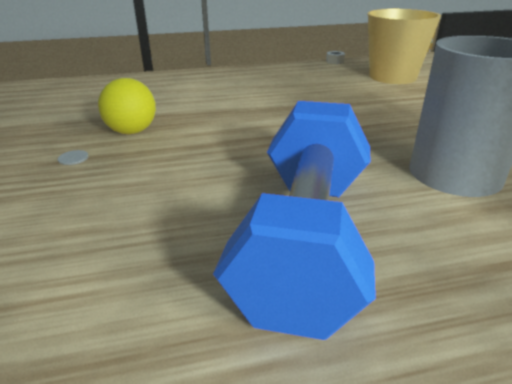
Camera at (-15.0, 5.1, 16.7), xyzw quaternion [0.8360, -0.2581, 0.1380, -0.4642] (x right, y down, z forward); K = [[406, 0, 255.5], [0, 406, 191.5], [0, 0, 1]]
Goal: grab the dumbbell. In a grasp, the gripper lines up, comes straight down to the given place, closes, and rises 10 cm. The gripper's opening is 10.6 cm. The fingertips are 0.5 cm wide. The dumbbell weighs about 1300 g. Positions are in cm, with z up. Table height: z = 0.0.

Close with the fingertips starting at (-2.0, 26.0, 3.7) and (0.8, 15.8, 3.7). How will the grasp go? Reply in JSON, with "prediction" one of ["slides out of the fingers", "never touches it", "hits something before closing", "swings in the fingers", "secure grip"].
{"prediction": "slides out of the fingers"}
